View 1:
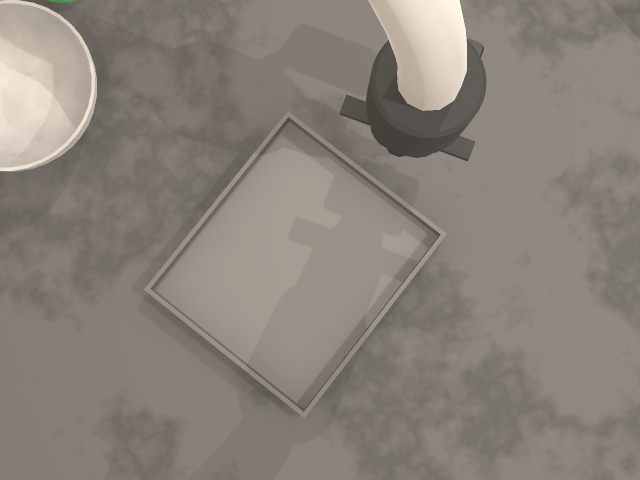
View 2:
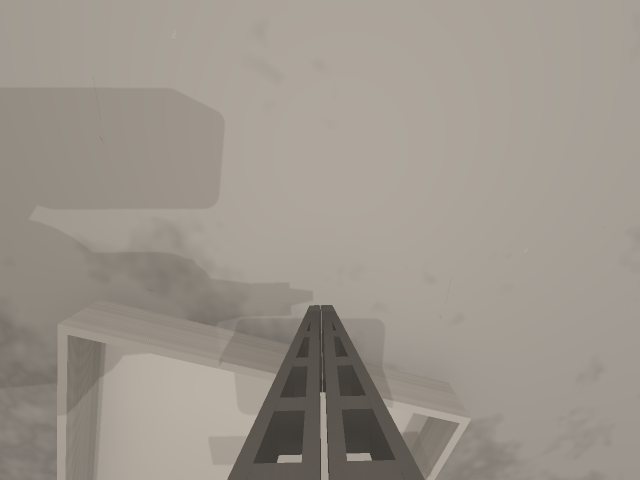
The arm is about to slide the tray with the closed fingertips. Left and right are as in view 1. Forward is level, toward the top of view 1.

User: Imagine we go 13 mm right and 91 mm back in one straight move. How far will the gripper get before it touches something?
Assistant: About 40 mm
